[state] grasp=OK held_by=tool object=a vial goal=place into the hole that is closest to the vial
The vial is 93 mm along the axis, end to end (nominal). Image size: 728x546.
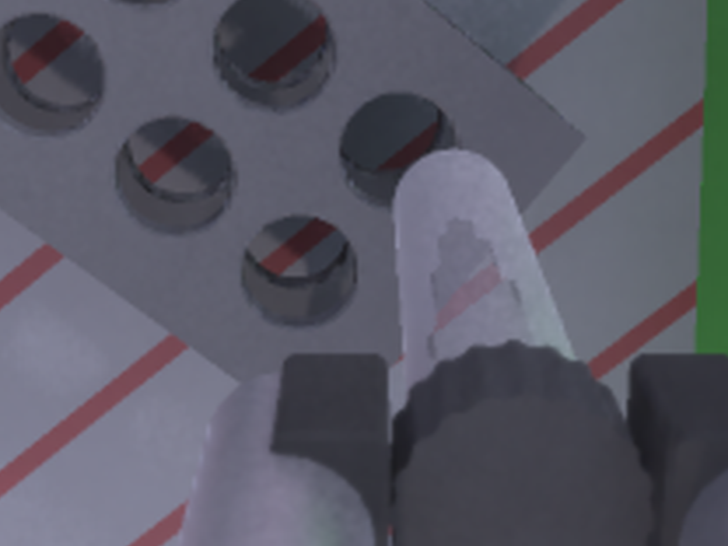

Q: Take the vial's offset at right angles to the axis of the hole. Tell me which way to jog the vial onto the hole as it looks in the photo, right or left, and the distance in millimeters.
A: Left, 4 millimeters
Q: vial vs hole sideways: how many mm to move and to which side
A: 4 mm, left
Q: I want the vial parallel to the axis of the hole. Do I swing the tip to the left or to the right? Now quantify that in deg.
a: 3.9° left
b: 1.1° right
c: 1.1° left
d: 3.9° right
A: a
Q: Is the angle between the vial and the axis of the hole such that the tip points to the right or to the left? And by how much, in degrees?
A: right, 3.9°
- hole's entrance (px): [399, 151]
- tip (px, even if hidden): [452, 205]
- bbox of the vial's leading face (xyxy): [399, 153, 505, 256]
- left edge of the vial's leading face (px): [399, 205]
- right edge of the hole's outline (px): [458, 151]
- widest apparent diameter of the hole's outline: 119 px
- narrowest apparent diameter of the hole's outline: 115 px
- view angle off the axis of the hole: 12.6°
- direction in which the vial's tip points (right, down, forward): [0.00, -0.32, 0.95]
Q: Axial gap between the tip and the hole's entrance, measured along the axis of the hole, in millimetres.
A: Can't tell exactly from nearly end-on: about 21 to 45 mm. A look from the side would help.
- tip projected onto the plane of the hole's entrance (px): [424, 151]
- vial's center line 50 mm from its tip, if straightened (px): [514, 326]
